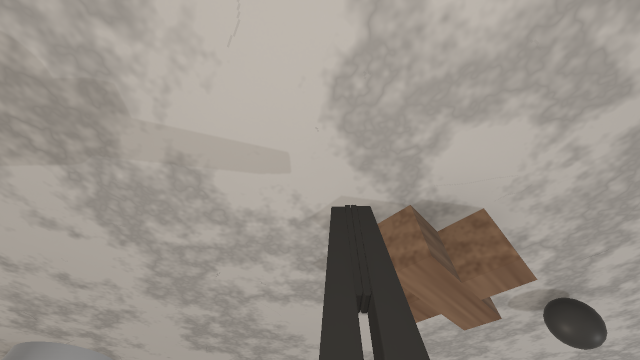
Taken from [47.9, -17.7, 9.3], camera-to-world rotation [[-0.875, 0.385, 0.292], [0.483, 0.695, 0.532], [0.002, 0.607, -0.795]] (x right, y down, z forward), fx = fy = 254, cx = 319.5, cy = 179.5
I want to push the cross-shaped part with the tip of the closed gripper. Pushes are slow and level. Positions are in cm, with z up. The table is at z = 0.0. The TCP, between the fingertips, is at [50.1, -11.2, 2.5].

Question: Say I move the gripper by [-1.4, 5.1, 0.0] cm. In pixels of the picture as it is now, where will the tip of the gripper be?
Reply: [423, 273]

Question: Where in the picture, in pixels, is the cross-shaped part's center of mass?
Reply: [439, 271]

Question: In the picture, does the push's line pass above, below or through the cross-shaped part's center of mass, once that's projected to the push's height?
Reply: Through it

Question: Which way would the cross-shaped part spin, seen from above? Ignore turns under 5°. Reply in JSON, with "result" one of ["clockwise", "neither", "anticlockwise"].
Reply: {"result": "neither"}
